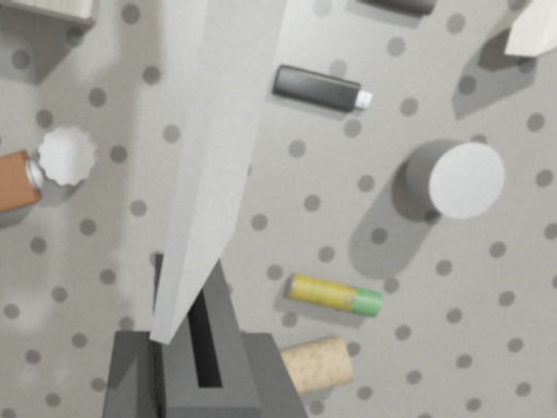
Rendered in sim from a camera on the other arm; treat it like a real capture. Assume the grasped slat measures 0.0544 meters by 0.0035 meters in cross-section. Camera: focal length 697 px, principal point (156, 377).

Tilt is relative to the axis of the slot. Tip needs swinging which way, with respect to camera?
Toward the camera.

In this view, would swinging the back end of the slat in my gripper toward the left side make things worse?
No

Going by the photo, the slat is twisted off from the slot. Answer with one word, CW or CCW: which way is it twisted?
CW

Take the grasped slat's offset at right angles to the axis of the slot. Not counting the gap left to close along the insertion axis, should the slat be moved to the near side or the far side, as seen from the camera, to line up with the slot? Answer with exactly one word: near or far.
near

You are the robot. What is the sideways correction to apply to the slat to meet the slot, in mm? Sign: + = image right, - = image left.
+0.6 mm
